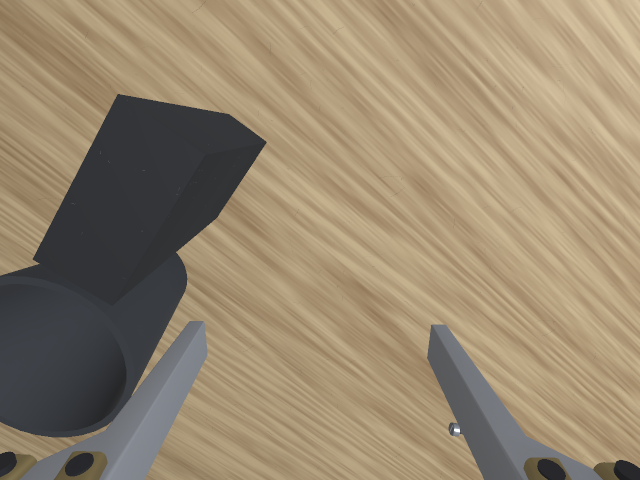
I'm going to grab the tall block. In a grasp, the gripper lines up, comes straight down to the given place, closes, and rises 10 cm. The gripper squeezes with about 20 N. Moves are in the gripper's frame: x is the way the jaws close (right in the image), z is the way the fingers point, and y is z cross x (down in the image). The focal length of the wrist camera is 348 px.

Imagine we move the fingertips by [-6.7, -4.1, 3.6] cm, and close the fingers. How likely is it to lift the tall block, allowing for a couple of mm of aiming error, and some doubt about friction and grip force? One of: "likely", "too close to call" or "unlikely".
likely
